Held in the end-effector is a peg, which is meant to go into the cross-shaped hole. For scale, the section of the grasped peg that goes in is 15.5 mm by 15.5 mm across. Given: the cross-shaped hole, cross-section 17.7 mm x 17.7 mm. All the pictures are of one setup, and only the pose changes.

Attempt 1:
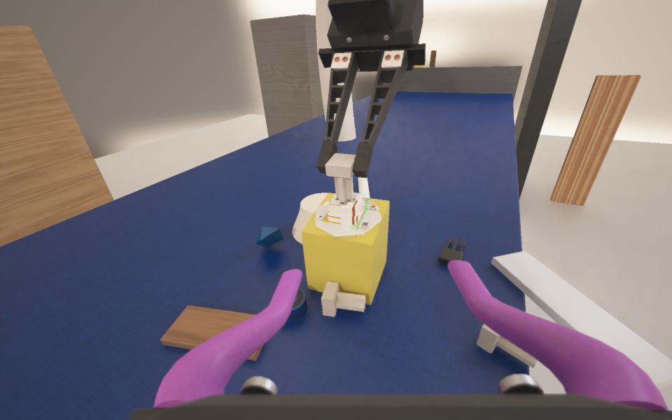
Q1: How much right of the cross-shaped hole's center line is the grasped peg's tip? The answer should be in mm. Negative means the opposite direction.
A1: -0.3
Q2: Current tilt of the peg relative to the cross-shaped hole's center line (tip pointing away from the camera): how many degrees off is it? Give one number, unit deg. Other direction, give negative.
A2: -0.4
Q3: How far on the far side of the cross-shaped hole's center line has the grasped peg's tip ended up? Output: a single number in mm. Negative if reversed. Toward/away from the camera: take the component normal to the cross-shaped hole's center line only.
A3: -0.8
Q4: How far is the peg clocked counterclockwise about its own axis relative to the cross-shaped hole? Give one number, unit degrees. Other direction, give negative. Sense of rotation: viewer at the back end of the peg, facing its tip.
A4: 0.0
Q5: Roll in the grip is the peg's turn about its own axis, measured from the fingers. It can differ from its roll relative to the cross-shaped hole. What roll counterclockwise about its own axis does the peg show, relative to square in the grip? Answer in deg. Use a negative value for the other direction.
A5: 0.0
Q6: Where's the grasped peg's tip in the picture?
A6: (344, 197)
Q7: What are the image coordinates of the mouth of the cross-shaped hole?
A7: (345, 198)
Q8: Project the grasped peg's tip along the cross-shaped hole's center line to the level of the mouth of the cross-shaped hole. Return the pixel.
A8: (345, 199)
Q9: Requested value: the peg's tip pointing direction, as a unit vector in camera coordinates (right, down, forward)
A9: [0.09, 0.81, 0.58]

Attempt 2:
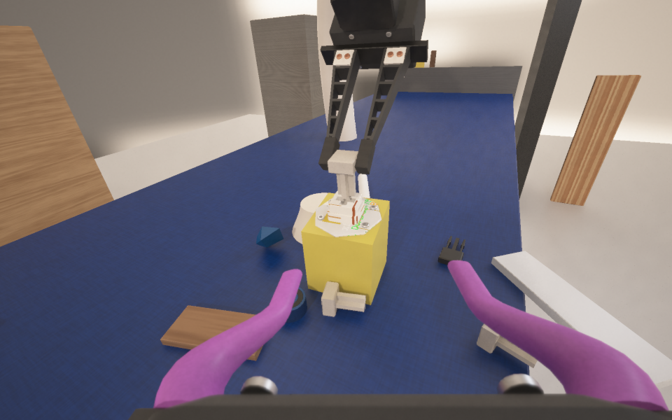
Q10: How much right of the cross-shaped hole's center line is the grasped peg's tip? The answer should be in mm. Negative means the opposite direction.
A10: 1.9
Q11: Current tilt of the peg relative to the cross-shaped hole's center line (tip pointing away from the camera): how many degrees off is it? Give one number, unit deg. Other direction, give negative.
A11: 0.0
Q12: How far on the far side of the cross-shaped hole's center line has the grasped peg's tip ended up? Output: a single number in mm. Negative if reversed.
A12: 0.0
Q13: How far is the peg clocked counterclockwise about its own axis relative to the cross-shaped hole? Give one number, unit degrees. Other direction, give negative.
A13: 0.0
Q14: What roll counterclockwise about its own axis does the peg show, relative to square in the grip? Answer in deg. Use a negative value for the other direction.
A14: 0.0
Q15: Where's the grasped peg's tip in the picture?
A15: (347, 194)
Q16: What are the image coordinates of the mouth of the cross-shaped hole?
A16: (345, 198)
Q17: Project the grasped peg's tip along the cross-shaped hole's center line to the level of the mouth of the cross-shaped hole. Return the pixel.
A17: (347, 198)
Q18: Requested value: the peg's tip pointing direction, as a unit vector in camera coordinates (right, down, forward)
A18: [0.09, 0.80, 0.59]

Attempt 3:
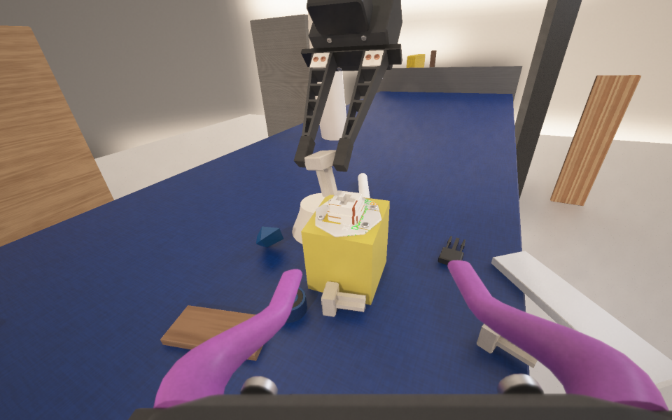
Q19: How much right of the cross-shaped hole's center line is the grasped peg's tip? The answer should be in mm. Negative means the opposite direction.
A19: -13.6
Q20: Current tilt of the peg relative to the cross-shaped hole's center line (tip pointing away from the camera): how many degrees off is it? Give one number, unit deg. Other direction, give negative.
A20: -13.9
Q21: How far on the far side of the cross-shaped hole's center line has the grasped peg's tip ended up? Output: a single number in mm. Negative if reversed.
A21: 6.5
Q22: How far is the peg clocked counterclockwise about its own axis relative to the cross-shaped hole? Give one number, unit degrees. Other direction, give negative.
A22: -21.5
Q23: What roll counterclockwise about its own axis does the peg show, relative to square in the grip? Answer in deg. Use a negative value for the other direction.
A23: -22.6
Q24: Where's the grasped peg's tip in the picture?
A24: (330, 193)
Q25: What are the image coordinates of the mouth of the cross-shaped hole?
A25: (345, 198)
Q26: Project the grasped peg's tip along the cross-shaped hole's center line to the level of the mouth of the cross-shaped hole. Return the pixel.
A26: (330, 196)
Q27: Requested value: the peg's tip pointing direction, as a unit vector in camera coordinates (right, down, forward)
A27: [0.23, 0.90, 0.37]

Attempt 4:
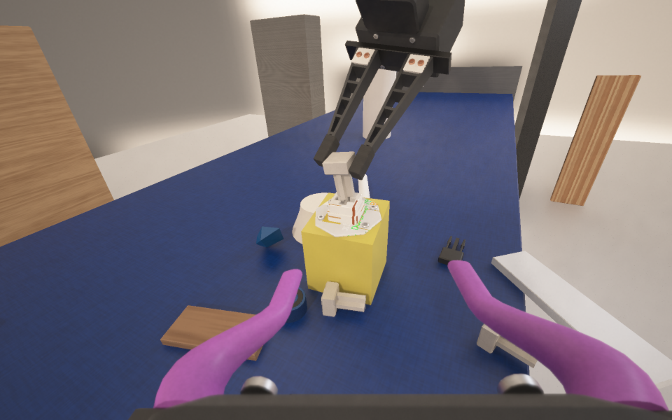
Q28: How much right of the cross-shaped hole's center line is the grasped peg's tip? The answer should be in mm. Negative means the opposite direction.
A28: 1.1
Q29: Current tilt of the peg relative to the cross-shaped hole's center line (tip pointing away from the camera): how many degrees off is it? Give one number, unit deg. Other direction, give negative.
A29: -3.9
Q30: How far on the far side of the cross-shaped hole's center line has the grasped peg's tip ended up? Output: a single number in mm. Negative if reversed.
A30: 1.4
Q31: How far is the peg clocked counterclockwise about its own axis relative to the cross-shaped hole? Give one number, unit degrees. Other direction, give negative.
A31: -0.8
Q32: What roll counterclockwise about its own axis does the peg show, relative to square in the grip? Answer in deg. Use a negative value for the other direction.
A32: 11.6
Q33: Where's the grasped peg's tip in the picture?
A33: (346, 195)
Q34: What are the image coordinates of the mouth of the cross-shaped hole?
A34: (345, 198)
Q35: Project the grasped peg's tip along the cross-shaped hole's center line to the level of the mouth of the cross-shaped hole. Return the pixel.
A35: (346, 197)
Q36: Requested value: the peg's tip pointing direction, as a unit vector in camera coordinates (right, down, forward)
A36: [0.19, 0.83, 0.52]

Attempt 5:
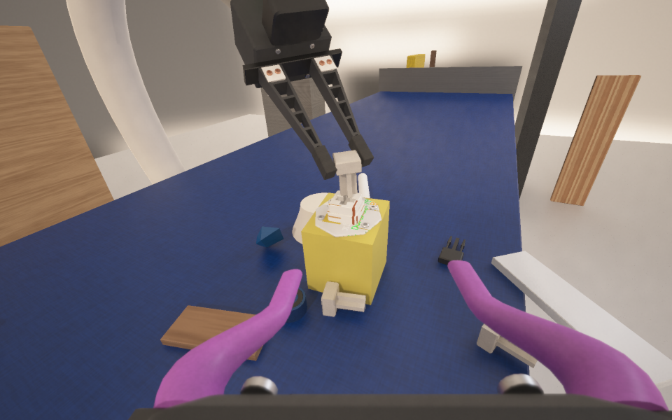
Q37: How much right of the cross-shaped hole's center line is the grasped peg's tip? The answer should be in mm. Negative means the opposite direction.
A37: 3.5
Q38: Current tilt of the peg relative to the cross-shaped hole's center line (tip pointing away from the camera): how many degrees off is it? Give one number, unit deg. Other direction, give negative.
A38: 0.0
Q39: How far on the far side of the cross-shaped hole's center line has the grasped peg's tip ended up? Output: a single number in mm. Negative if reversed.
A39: 8.4
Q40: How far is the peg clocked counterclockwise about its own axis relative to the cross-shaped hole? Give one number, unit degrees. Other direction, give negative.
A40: 28.4
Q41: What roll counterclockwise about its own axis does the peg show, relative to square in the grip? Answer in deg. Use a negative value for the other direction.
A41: -20.8
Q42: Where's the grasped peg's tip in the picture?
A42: (348, 193)
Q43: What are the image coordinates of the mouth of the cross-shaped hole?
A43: (345, 198)
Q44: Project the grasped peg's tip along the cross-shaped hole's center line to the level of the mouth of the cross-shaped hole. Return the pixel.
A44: (348, 193)
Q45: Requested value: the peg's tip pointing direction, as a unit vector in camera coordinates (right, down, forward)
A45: [0.09, 0.80, 0.59]

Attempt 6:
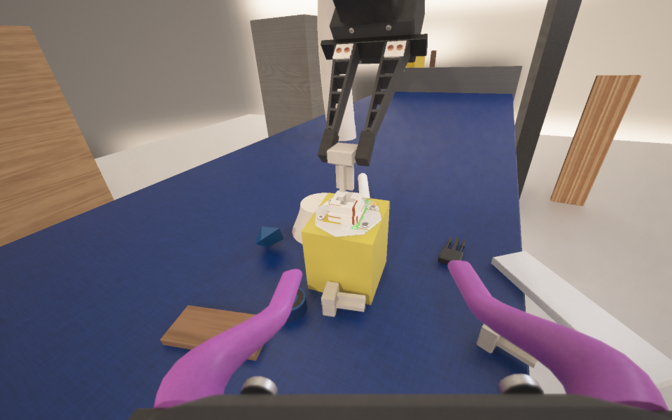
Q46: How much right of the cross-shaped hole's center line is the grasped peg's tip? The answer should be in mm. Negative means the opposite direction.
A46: 0.6
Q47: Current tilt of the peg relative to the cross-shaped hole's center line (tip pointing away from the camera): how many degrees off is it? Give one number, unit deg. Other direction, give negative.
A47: -5.4
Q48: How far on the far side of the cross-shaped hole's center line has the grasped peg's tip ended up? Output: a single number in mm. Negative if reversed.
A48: 1.7
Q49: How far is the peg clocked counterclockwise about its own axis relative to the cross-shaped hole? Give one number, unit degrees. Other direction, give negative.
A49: -3.3
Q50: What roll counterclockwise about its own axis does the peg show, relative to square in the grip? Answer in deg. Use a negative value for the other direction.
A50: -3.3
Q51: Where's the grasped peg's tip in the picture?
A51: (345, 188)
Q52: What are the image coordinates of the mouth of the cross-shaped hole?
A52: (345, 198)
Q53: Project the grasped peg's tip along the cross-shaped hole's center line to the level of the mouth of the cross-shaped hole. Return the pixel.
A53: (345, 197)
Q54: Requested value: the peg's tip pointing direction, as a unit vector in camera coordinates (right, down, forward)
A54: [0.04, 0.86, 0.51]

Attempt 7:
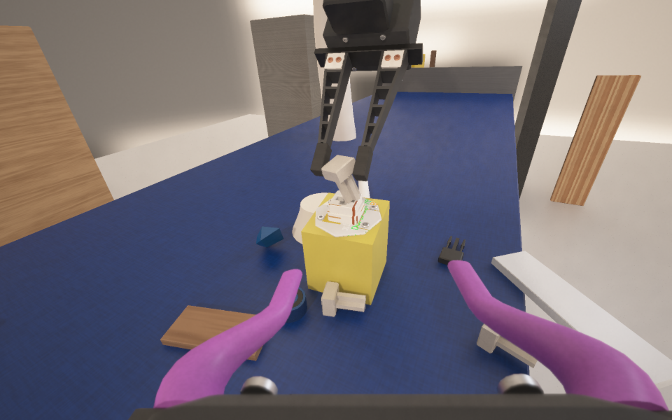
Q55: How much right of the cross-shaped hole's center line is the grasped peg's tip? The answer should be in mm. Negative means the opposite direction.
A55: 6.8
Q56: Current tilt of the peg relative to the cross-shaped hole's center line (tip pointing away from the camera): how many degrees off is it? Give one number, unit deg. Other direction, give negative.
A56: 1.2
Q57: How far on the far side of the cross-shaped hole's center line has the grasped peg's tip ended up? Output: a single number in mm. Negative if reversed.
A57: -2.8
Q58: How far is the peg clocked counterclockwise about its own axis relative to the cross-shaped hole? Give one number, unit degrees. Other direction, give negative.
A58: -27.8
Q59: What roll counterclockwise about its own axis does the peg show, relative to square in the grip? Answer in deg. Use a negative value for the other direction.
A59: -26.7
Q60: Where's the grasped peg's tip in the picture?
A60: (352, 197)
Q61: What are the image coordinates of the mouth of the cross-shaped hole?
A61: (345, 198)
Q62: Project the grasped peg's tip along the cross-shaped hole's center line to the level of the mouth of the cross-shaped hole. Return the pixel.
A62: (352, 200)
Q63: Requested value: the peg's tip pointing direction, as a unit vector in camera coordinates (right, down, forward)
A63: [0.39, 0.73, 0.56]
